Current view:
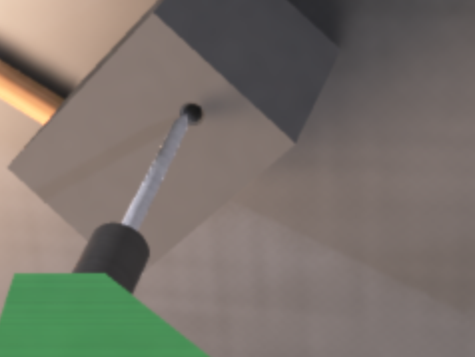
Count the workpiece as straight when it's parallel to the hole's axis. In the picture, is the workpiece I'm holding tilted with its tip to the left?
Yes
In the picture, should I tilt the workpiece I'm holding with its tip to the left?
No
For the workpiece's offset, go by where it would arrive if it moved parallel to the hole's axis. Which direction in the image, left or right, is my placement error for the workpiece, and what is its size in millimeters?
Left, 0.8 mm
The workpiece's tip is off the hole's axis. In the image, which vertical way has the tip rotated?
Up
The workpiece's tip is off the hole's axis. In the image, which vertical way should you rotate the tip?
Down
